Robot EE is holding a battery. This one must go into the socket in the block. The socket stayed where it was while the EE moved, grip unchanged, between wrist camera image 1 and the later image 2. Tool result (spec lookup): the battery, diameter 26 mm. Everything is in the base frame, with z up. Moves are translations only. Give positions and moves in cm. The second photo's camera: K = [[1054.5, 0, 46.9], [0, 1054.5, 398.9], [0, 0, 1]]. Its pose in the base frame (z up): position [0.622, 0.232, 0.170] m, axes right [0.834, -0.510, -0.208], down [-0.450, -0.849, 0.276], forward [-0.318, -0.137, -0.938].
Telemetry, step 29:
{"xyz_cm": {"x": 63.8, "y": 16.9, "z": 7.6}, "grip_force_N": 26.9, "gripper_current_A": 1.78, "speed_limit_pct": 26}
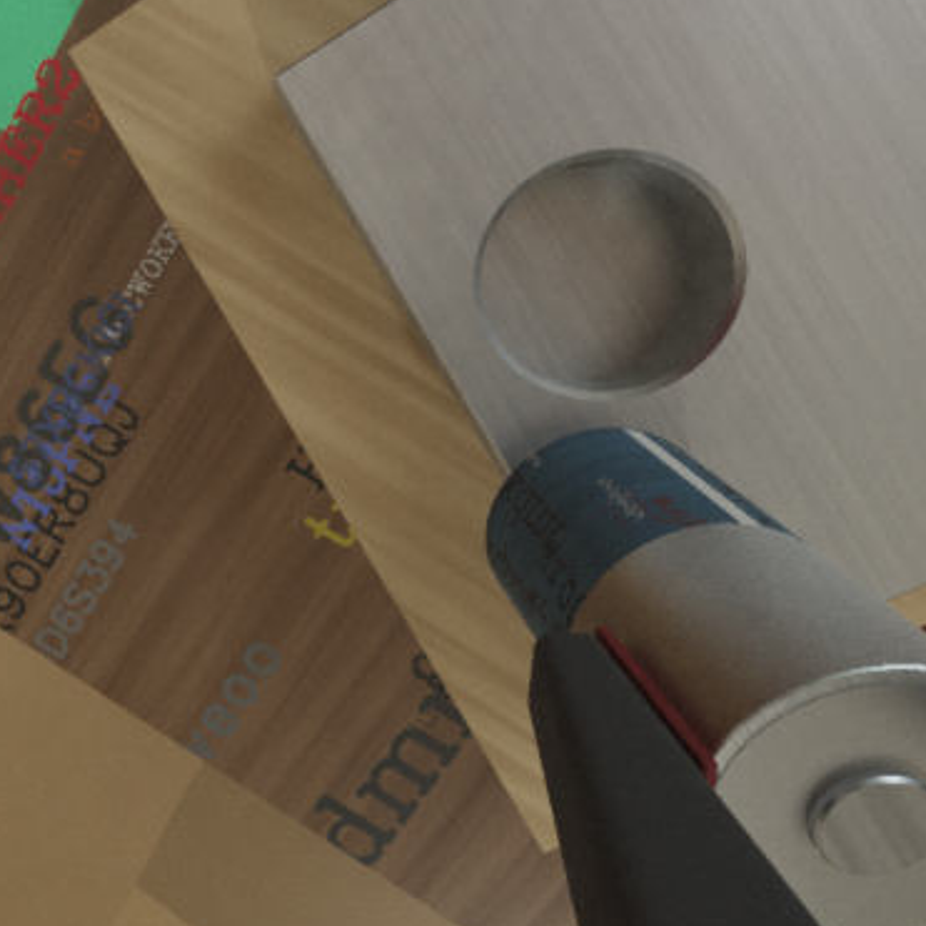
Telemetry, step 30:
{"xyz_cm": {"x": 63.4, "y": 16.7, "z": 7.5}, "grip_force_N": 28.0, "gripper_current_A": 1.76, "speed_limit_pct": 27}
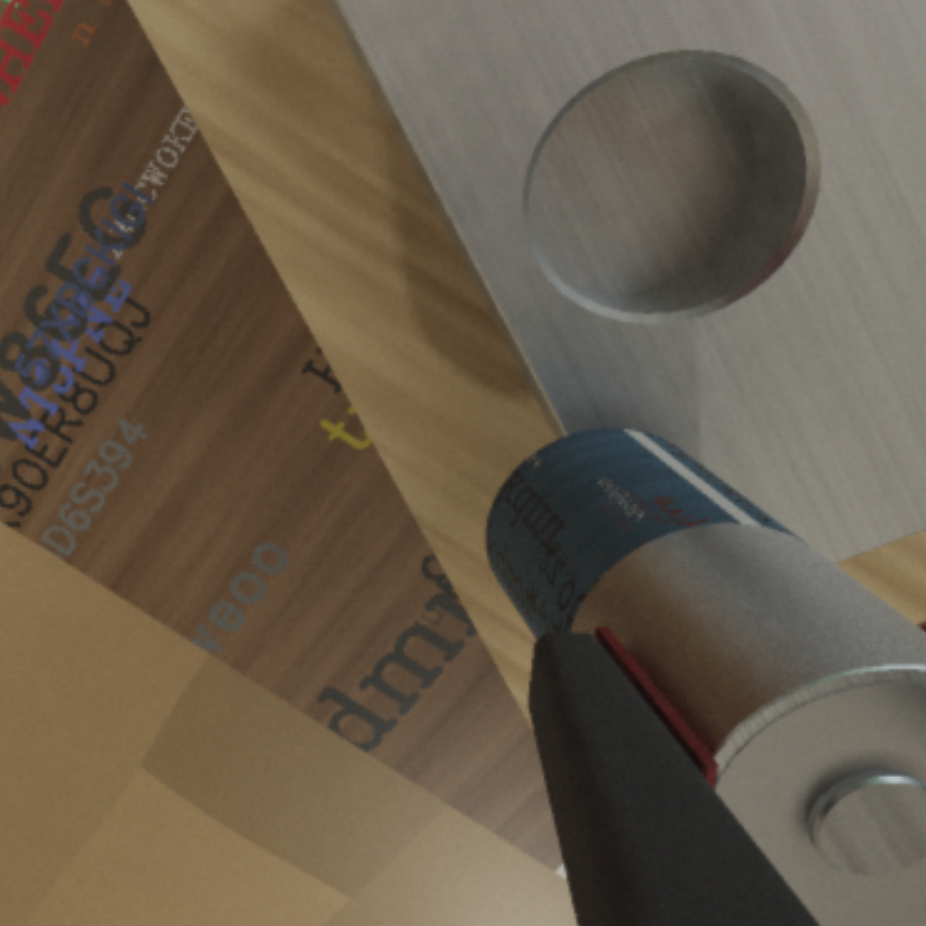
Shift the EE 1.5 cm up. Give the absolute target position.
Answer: {"x": 63.4, "y": 16.7, "z": 9.0}
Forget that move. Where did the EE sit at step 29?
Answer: {"x": 63.8, "y": 16.9, "z": 7.6}
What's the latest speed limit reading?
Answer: 27%
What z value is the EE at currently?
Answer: 7.5
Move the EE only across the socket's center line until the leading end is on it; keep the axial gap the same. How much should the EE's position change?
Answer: {"x": 2.3, "y": 3.2, "z": 0.0}
